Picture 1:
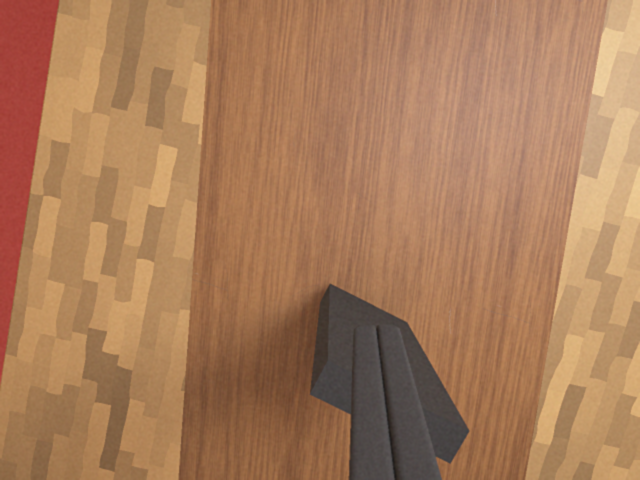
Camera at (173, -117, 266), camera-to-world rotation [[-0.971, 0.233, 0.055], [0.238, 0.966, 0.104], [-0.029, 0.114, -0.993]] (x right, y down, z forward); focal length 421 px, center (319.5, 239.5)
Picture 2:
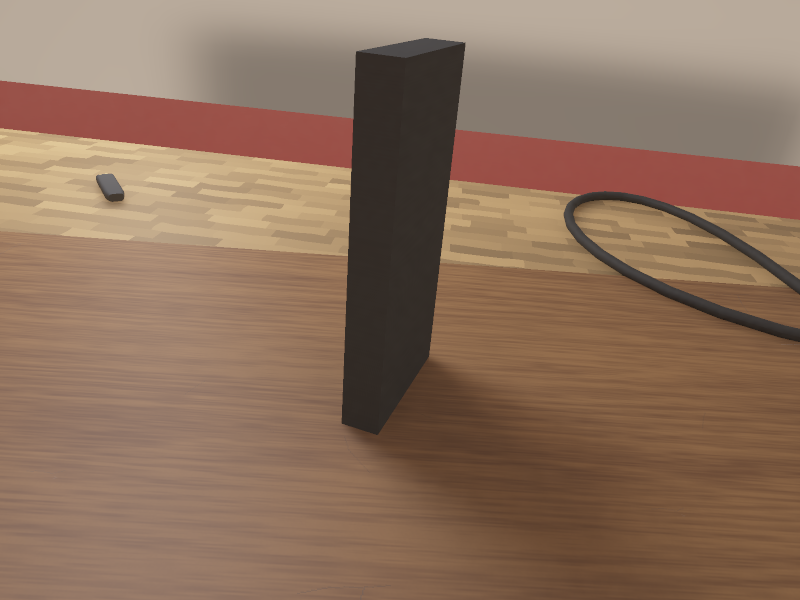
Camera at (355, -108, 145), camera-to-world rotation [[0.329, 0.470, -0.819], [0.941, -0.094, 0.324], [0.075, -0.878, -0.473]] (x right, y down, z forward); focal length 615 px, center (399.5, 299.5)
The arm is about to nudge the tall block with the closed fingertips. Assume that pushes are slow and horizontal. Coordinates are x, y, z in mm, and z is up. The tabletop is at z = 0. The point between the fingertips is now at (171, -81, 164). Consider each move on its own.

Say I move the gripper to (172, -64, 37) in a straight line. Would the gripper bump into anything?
Yes

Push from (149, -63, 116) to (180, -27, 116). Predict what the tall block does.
It starts to tip over.
